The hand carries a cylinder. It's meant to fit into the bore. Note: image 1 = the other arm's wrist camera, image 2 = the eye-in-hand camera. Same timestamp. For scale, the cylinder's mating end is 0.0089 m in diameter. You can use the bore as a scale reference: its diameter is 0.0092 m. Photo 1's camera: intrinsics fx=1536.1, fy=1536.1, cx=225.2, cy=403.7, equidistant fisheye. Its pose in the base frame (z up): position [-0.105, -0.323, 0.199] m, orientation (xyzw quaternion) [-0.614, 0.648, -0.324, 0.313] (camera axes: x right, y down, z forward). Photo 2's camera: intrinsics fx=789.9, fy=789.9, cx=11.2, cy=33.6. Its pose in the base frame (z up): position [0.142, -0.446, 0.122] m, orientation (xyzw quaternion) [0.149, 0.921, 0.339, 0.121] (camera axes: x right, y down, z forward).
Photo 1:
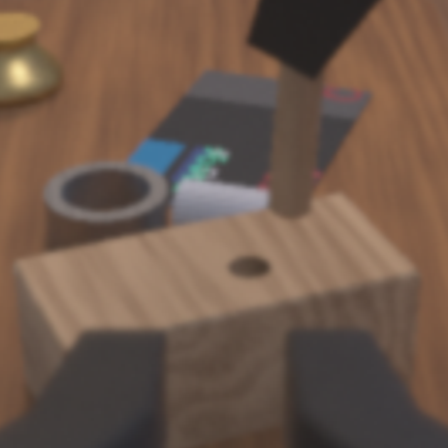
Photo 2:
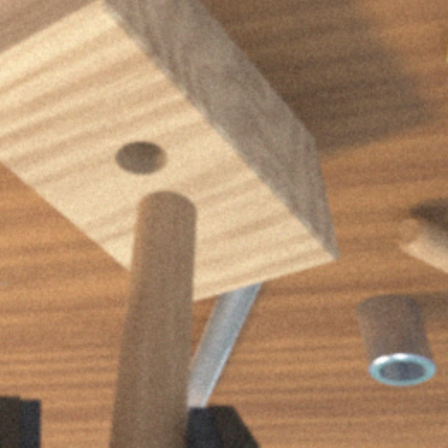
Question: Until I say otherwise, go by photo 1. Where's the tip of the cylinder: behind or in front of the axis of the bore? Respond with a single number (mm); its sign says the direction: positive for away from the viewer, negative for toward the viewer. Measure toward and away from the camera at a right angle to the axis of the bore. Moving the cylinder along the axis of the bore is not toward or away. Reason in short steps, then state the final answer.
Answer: Photo 1: tip at (288, 213), bore at (249, 267)
Photo 2: tip at (167, 204), bore at (141, 158)
Let g be the gap along the axis, d the offset away from photo 1's camera, and s the offset to the right in photo 1
s ≈ 8.0 mm
In photo 1 it looks 10.9 mm out along the axis: 0.85 g + 0.52 d - 0.01 s = 10.9
In photo 2 it looks 3.9 mm across the axis (right is positive): -0.98 d - 0.18 s = 3.9
Solving: g = 16.3 mm, d = -5.4 mm
So: -5.4
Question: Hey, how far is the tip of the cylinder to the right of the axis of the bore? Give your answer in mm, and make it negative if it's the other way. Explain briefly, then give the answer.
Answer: Tip at (288, 213), bore at (249, 267)
Gap along the axis ≈ 16.2 mm
Pushed straight in, it lands at (287, 281)
Its miss has a component of 38.4 px to the right
Scale that way ≈ 4.81 px/mm
Offset = 38.4 / 4.81 = 8.0 mm
So: +8.0
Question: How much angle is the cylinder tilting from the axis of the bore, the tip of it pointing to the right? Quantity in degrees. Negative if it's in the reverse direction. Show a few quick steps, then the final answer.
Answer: Tip at (288, 213)
20 mm back along its center line: (297, 120)
If it were straight, that would be at (290, 123)
The difference has a component of 7.2 px to the right
At about 5.14 px/mm, that's 7.2 / 5.14 = 1.4 mm
Its back end leans asin(1.4 / 20) = 4° that way, so its tip points to the left
So: -4
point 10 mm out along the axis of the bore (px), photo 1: (249, 225)
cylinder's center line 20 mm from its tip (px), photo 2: (157, 320)
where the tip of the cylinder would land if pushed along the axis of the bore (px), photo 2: (165, 124)
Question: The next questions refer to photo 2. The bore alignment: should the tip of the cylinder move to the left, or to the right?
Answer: left
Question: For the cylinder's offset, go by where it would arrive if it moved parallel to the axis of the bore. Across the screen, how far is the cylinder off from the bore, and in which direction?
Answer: 4.1 mm to the right
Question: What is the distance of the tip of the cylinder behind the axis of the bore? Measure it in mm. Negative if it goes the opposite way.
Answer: -8.8
